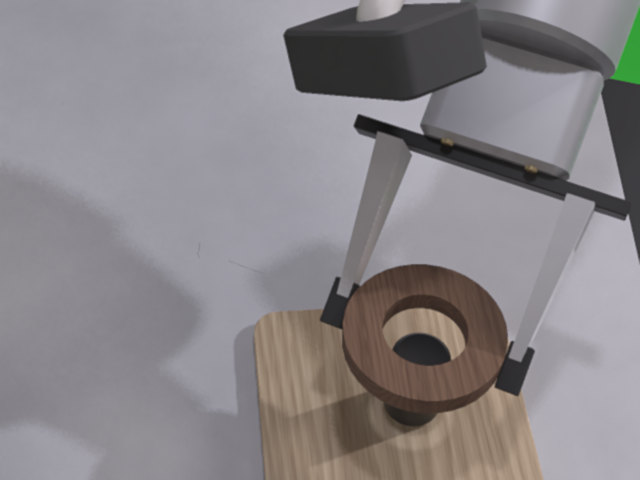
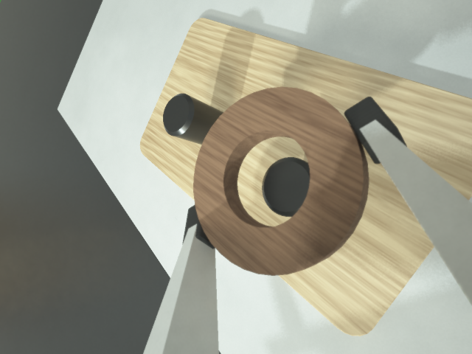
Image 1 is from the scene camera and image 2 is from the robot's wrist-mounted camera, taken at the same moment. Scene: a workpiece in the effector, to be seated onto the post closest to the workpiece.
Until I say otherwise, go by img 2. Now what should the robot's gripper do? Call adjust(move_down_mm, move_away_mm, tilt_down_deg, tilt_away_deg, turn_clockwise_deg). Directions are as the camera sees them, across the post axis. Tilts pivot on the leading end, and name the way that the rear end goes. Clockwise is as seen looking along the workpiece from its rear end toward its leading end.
adjust(1.1, -0.3, 0, 0, 0)
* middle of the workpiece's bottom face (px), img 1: (422, 342)
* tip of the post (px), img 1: (421, 354)
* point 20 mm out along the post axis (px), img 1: (428, 326)
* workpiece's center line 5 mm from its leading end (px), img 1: (424, 335)
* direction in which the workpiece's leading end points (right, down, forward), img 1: [-0.04, 0.63, 0.78]
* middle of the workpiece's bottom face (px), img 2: (275, 181)
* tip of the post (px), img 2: (286, 186)
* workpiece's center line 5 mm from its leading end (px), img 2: (268, 179)
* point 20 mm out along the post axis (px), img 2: (260, 181)
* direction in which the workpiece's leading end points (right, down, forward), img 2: [0.56, 0.11, 0.82]
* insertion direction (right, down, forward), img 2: [0.57, 0.11, 0.82]
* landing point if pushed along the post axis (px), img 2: (285, 183)
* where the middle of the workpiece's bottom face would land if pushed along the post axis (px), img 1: (419, 356)
